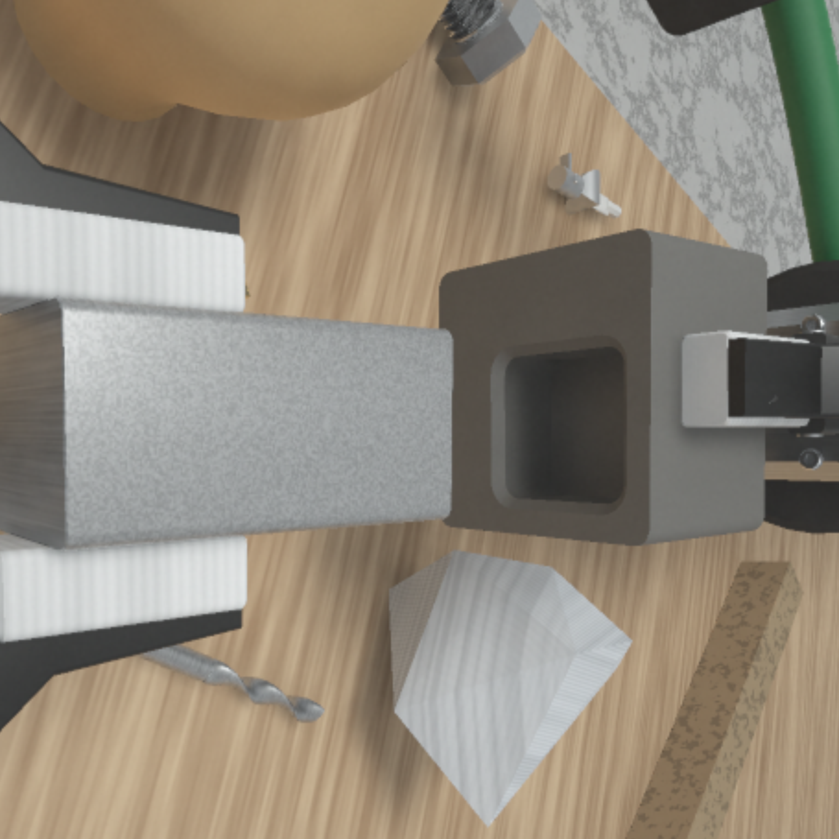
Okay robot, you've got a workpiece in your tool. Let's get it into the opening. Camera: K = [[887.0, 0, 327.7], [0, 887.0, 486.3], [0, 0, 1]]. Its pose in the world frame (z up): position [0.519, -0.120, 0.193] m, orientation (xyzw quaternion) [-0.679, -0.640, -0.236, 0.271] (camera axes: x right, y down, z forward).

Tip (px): (391, 424)
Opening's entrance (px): (553, 426)
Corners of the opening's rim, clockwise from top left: (497, 357), (617, 344), (617, 505), (498, 498)
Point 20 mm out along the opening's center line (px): (480, 426)
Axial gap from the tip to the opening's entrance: 54.3 mm
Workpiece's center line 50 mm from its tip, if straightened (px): (43, 424)
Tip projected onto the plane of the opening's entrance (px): (623, 424)
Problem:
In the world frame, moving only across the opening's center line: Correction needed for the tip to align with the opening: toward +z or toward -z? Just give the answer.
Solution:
-z
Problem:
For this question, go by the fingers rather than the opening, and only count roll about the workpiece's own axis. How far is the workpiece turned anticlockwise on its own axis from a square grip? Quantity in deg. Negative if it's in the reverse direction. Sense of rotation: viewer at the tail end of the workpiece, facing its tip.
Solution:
0
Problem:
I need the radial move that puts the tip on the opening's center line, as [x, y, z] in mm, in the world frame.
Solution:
[-1.5, 1.7, -15.7]
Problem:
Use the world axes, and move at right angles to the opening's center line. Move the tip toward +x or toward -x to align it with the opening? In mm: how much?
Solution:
-x, 1.5 mm
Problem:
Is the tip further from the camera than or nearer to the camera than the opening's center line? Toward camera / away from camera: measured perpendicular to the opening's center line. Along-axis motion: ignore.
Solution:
Nearer
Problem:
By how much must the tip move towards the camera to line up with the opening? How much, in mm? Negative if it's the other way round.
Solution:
-15.8
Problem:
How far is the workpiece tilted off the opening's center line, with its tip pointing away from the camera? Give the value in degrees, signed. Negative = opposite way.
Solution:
0
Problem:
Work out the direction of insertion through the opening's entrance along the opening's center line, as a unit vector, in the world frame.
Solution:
[0.00, 0.99, 0.11]
